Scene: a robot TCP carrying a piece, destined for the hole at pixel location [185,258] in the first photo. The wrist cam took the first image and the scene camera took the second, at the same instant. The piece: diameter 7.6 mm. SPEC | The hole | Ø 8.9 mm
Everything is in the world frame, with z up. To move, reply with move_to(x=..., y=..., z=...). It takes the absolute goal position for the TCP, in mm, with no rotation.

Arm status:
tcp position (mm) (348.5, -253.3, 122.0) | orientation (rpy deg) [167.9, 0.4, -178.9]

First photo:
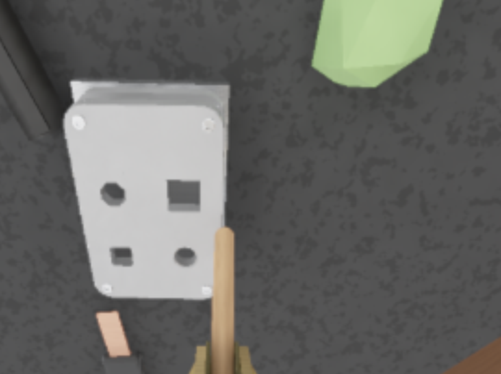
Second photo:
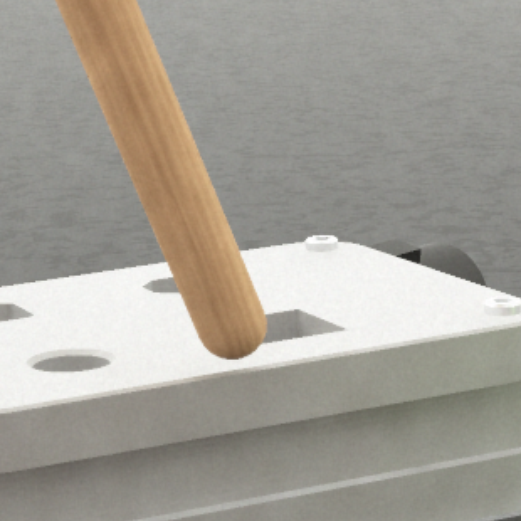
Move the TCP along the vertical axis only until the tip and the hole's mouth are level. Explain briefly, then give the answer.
Now at (348.5, -253.3, 122.0)
Move by (0.0, 0.0, -2.0)
x: 348.5 + 0.0 = 348.5
y: -253.3 + 0.0 = -253.3
z: 122.0 - 2.0 = 120.0
So: move_to(x=348.5, y=-253.3, z=120.0)
